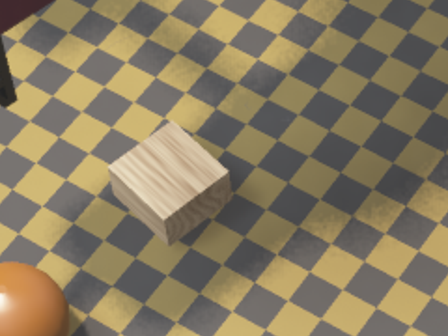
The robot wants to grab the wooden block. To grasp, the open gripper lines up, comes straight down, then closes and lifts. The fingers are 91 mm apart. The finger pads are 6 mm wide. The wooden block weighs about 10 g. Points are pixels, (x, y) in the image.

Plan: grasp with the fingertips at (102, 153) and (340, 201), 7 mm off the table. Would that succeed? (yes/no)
no
